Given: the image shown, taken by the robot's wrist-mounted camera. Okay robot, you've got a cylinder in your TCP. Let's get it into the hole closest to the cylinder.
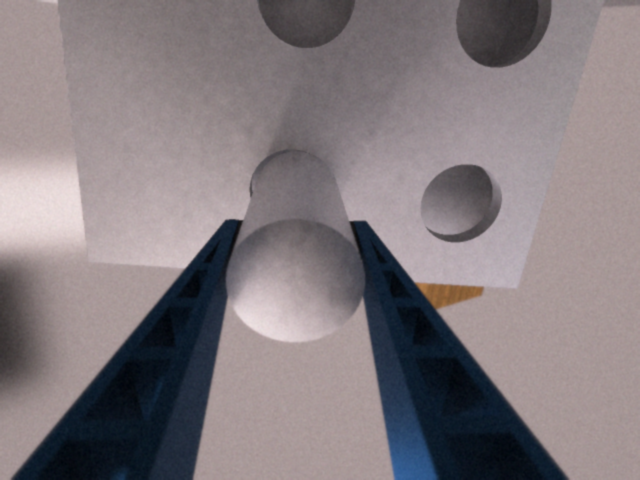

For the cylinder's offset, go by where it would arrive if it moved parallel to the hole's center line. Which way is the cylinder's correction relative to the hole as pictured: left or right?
Left
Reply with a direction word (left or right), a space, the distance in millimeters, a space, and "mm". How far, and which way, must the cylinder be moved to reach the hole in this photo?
left 1.6 mm
